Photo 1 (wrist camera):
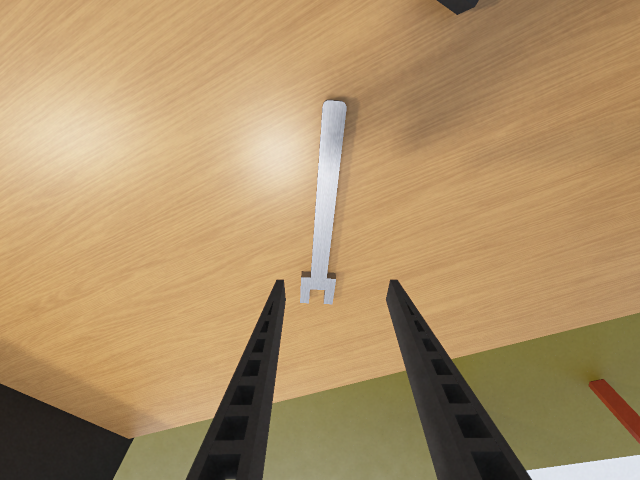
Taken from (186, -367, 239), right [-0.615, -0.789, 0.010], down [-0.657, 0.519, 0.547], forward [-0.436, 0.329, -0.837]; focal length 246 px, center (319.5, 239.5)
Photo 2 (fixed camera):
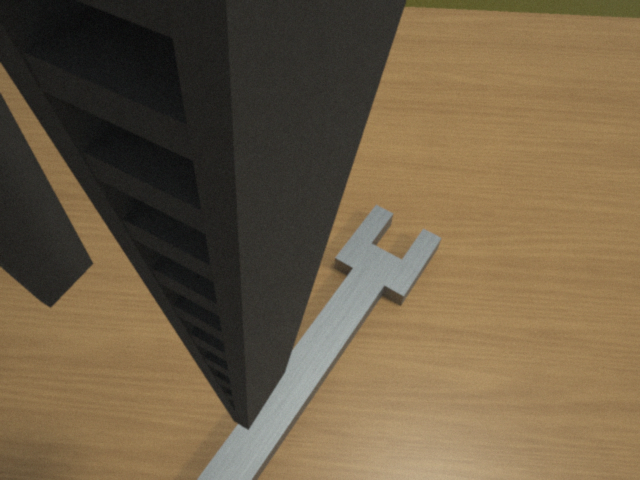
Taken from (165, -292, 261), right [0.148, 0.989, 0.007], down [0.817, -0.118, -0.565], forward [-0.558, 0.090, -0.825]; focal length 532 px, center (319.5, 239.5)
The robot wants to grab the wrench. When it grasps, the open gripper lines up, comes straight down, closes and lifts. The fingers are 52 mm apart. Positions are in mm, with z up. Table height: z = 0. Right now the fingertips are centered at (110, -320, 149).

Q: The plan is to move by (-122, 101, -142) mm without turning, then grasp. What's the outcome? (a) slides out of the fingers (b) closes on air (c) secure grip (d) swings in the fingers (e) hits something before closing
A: e
